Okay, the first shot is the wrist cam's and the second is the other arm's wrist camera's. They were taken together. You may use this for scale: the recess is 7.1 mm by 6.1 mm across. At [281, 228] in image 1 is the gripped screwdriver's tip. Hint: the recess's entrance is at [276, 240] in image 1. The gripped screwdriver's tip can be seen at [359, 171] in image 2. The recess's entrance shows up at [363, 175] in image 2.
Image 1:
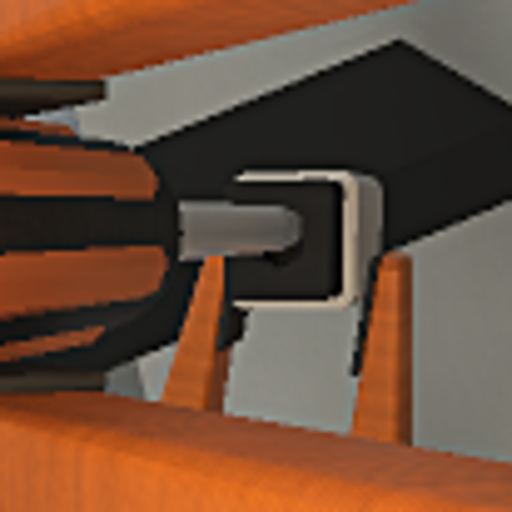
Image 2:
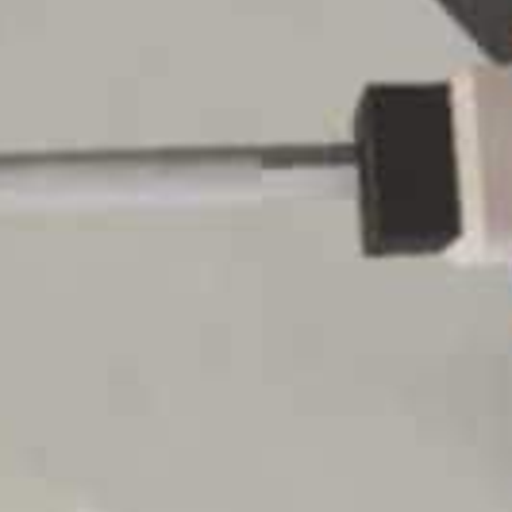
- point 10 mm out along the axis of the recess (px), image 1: [259, 240]
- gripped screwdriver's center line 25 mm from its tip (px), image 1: [236, 229]
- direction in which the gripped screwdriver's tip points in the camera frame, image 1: [0.41, -0.14, 0.90]
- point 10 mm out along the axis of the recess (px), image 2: [262, 179]
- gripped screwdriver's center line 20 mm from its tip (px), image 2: [156, 178]
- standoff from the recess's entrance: 0.2 mm
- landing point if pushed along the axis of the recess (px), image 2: [361, 171]
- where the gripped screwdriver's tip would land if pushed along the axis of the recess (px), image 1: [281, 228]

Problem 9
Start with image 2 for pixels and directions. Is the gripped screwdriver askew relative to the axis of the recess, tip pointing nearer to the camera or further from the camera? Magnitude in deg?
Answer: further, 1°

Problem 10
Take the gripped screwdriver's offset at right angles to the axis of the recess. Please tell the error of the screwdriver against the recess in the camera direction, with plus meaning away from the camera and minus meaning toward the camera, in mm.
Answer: +1.8 mm

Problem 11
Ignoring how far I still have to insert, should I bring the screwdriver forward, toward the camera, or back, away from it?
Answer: I should bring it forward.

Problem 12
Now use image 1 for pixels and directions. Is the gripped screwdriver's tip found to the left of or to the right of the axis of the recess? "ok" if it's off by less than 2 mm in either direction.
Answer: ok

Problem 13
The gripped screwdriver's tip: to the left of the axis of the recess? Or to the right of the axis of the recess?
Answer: right
